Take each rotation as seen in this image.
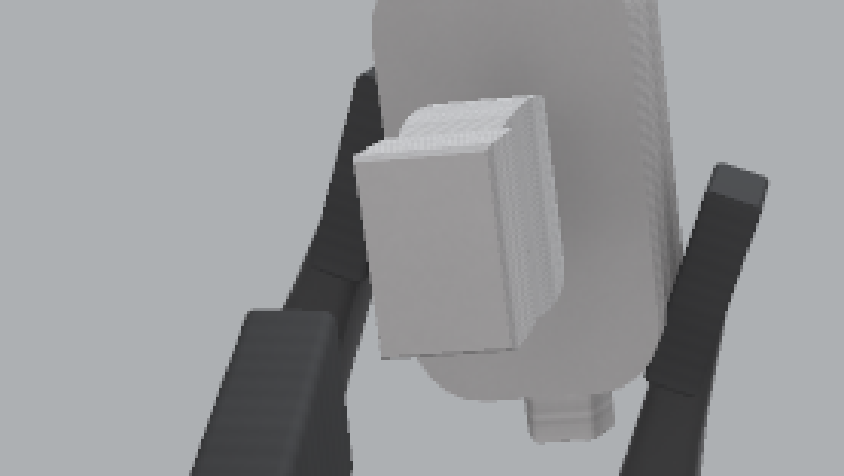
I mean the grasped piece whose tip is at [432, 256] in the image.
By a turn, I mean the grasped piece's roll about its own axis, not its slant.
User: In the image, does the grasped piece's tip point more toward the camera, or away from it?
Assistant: toward

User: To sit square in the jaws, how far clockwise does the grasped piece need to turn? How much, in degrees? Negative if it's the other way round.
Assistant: +24
